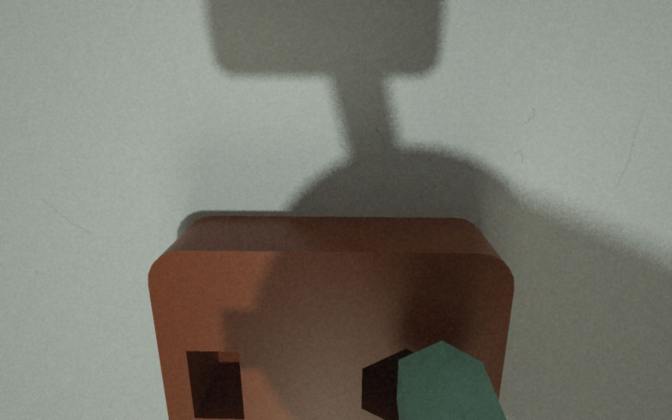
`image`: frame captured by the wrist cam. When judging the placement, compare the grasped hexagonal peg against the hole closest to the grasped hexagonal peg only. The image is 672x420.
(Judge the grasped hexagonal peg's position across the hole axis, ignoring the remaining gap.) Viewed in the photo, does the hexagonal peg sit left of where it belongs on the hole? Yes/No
No
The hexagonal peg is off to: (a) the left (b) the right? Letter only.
b
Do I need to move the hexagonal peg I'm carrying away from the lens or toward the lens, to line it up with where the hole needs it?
I need to move it away from the lens.
